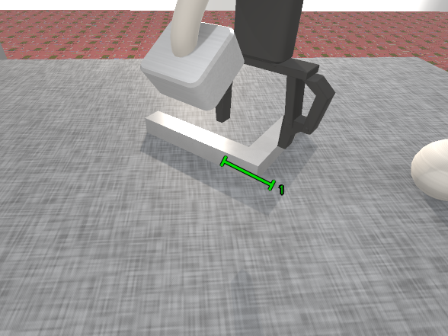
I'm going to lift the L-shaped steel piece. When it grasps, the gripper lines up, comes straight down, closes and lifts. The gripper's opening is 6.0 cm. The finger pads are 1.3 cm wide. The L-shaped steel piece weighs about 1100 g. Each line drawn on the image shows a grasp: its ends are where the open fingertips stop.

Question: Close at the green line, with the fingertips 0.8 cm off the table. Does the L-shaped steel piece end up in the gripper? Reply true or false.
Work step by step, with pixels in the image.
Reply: Open fingertips: (223, 161) and (271, 185)
Way in: a finger hits the L-shaped steel piece at (227, 148).
Answer: false
